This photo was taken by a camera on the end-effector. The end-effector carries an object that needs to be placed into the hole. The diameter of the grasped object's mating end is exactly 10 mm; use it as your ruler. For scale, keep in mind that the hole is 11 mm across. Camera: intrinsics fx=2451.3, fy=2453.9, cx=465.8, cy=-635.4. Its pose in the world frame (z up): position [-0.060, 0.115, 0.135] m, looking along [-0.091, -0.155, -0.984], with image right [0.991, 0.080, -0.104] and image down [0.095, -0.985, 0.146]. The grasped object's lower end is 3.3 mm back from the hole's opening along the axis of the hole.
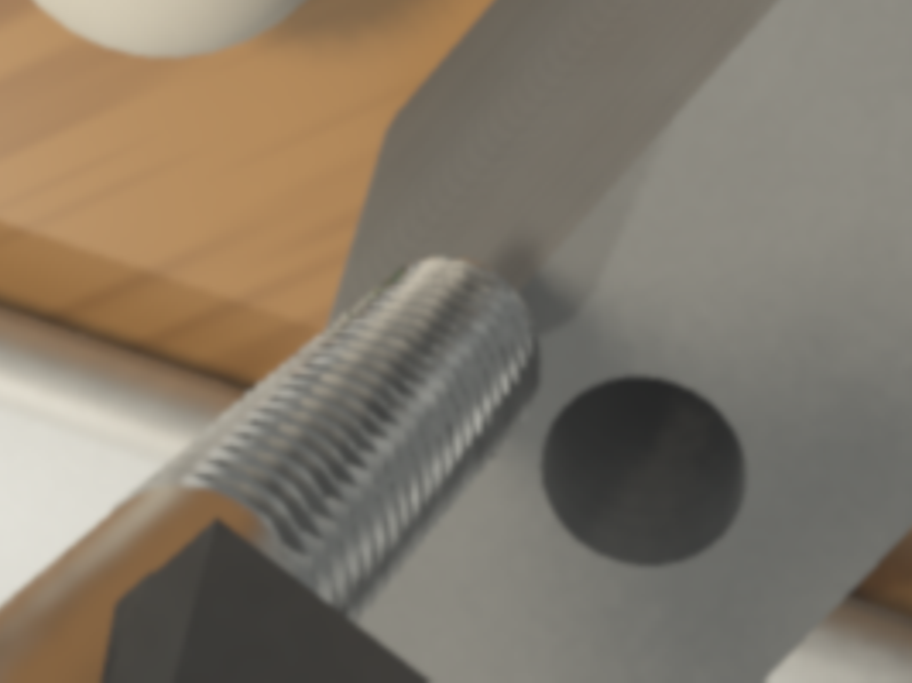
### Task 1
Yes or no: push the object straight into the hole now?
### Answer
No. Swing the object's tail end 12° to the right and 12° further from the camera, pivoting on its tip. Shift the object 10.7 mm to the right and 7.1 mm further from the camera. Then slide it straight in.
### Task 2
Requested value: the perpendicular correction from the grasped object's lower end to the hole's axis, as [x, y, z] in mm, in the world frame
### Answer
[10.5, -7.5, 0.0]
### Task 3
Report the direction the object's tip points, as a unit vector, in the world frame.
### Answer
[0.21, -0.21, -0.96]
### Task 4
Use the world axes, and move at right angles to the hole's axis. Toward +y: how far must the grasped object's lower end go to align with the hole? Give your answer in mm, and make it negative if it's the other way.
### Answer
-7.5
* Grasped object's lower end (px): [453, 350]
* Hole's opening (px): [643, 471]
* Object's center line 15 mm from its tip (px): [357, 446]
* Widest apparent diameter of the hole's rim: 208 px
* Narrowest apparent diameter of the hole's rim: 187 px
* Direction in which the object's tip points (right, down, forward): [0.29, 0.09, 0.95]
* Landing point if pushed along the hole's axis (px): [460, 316]
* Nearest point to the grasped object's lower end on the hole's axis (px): [641, 509]
